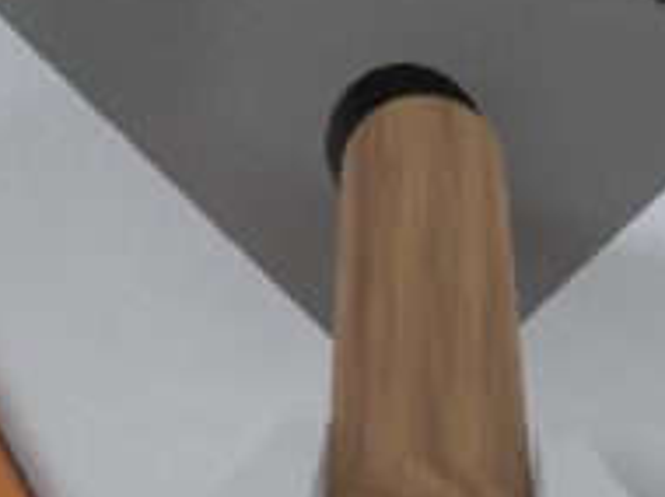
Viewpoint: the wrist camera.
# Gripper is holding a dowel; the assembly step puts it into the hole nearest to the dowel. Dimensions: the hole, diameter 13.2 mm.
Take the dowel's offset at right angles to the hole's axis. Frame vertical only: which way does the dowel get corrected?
Toward the top
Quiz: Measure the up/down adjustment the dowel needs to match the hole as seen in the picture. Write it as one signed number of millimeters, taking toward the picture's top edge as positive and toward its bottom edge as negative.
+1 mm
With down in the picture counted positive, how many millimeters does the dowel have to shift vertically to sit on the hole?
-1 mm
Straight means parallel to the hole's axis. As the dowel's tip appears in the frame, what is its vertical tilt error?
Tip tilted up
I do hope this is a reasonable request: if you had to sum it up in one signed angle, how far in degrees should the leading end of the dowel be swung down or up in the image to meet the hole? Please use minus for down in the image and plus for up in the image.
-16°
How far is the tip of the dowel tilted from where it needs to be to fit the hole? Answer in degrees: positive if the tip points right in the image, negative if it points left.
-7°
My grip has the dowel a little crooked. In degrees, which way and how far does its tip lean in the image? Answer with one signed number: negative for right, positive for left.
7°
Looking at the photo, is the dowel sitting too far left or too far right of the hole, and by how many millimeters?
Too far right, 2 mm
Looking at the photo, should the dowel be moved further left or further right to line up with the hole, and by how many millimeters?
Further left, 2 mm
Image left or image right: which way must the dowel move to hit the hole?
Image left
